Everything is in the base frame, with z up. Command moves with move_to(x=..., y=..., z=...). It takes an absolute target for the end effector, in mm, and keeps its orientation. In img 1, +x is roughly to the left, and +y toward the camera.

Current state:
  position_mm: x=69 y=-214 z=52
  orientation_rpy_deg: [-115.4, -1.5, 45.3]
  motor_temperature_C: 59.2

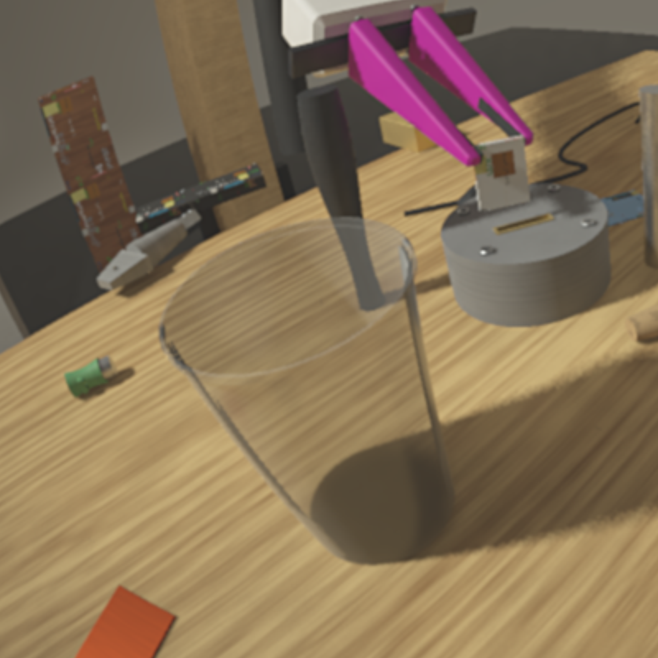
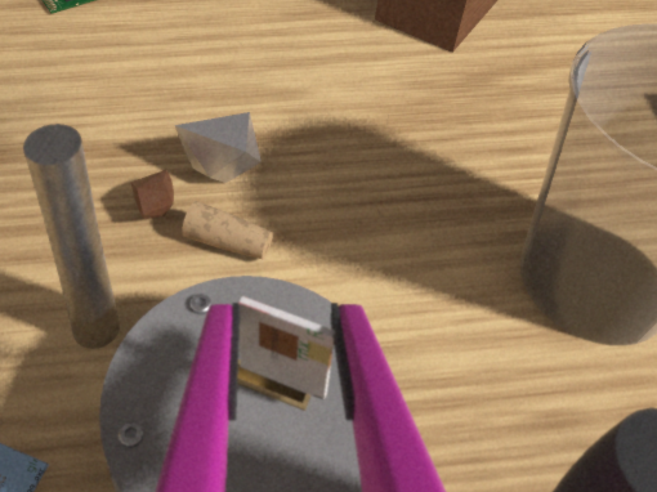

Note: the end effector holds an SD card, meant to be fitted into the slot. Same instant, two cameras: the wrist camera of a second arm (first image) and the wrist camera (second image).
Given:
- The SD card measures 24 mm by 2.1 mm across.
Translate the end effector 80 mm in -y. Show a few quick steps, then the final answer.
Now at x=69 y=-214 z=52
Move by x=0 y=-80 z=0
x: 69 + 0 = 69
y: -214 - 80 = -294
z: 52 + 0 = 52
=> move_to(x=69, y=-294, z=52)
